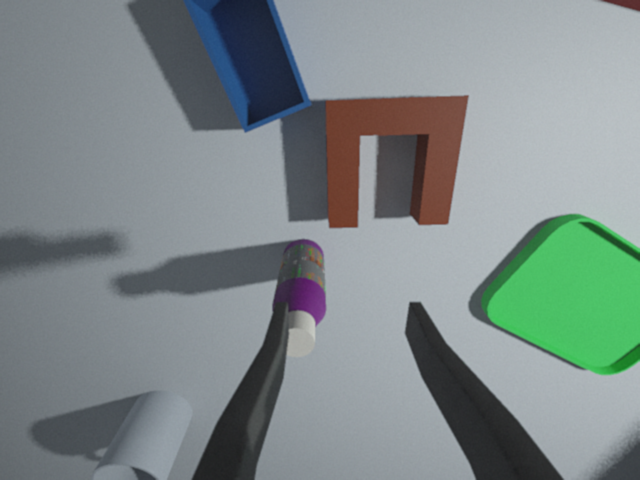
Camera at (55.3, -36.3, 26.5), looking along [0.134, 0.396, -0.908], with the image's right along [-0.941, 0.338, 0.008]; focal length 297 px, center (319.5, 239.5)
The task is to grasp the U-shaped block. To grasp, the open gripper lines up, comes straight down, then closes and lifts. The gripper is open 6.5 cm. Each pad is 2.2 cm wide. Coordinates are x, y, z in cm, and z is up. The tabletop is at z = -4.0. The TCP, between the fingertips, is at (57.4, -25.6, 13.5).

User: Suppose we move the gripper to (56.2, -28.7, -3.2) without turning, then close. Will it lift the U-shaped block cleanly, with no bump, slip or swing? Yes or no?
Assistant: Yes

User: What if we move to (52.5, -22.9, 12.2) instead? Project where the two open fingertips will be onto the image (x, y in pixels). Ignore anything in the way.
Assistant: (383, 316) and (491, 315)

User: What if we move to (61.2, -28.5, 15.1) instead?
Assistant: (189, 317) and (325, 316)

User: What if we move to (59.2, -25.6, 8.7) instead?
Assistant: (271, 280) and (364, 280)

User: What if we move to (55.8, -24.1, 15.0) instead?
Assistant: (327, 351) and (453, 350)

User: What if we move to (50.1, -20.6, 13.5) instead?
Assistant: (437, 349) and (548, 348)

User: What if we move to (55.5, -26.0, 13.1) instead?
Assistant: (318, 298) and (436, 298)

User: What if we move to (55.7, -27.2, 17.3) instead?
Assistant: (304, 341) and (465, 340)

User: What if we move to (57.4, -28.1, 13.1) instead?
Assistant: (272, 279) and (395, 278)
